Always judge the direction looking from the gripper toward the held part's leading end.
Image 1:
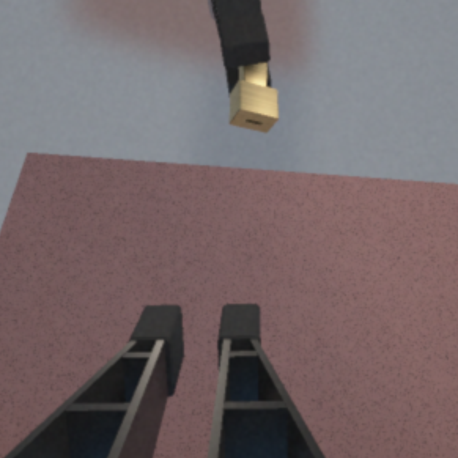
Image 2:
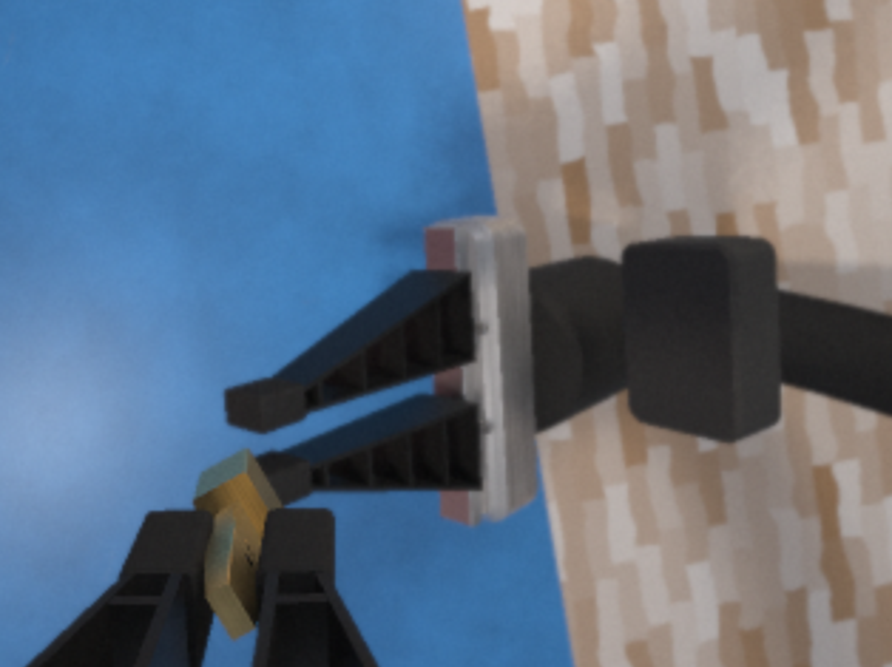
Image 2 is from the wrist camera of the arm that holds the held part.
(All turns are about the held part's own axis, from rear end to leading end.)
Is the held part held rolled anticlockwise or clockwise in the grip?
Anticlockwise
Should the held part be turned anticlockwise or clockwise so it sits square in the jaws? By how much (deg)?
27° clockwise
